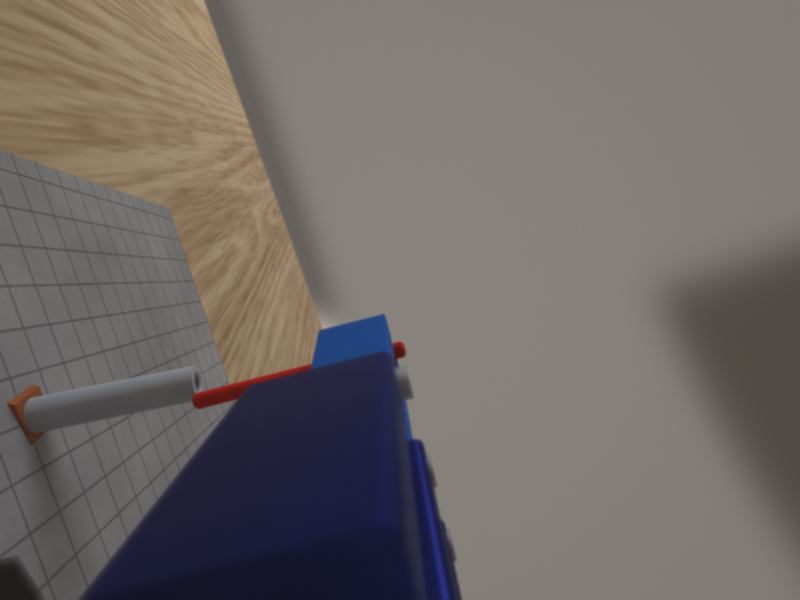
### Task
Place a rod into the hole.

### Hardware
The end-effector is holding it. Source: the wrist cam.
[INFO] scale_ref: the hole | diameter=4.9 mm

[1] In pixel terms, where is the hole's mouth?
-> (198, 382)

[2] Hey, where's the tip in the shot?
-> (194, 401)

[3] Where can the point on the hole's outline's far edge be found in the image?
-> (201, 382)

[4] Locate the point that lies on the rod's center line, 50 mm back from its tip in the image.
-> (387, 353)

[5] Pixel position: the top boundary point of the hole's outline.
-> (196, 373)

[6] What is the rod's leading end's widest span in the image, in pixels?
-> 11 px

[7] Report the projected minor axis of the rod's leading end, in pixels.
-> 4 px

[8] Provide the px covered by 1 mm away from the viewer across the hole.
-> 1.2

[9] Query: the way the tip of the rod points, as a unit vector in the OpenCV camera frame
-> [-0.97, 0.25, 0.01]

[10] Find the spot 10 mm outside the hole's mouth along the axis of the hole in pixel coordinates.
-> (236, 375)

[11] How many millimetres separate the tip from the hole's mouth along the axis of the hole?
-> 0.3 mm

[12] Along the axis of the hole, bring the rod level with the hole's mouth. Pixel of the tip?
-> (193, 402)

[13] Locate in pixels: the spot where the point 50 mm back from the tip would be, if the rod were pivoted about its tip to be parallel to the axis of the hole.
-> (389, 362)

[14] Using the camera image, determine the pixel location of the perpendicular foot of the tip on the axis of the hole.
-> (199, 382)

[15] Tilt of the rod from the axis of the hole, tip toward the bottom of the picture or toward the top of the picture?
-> down

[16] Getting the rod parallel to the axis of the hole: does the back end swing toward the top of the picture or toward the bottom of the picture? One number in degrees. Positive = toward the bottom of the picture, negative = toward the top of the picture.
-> +3

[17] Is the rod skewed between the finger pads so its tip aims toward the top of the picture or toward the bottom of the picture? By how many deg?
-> 0 deg

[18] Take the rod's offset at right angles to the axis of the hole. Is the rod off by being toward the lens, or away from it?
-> Toward the lens, 6.5 mm.

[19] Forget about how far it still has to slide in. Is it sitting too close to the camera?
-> Yes

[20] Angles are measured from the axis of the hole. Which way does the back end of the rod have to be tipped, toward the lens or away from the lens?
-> Away from the lens

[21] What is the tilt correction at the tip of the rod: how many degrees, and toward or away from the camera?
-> 5° toward the camera
